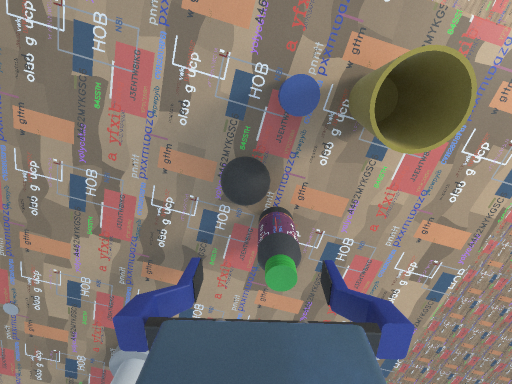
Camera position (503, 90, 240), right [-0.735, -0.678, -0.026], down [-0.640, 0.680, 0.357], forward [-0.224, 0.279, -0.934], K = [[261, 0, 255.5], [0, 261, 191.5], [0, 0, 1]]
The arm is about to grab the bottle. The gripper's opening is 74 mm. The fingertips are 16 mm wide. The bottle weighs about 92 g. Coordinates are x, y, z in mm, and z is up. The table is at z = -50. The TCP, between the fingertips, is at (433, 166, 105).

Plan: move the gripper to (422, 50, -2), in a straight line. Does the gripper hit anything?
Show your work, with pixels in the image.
Path of the gripper's tip: (261, 269) to (360, 122)
Height above the table: 155 mm to 48 mm
After 109 mm, a finger hits the cup at (396, 150).
Answer: Yes

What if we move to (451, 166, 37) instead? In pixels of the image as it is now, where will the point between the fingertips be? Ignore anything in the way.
(247, 206)

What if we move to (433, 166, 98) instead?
(261, 262)

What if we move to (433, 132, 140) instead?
(311, 273)

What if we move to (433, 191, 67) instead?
(240, 257)
